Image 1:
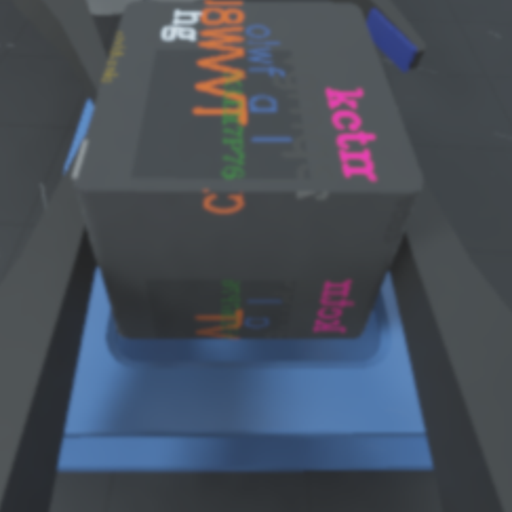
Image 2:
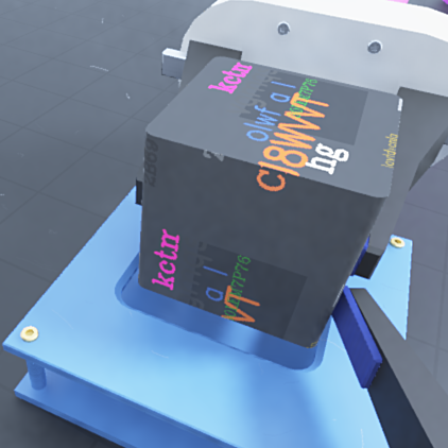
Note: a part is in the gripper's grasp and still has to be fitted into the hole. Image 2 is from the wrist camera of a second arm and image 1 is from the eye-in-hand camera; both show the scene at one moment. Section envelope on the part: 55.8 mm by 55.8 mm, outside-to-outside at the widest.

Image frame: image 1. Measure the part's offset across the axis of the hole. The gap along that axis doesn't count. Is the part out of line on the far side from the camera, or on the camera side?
On the camera side, 0.9 mm.
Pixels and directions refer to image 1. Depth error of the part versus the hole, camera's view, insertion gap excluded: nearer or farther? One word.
nearer
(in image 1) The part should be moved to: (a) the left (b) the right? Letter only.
b
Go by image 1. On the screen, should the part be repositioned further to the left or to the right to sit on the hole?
It should be repositioned further to the right.
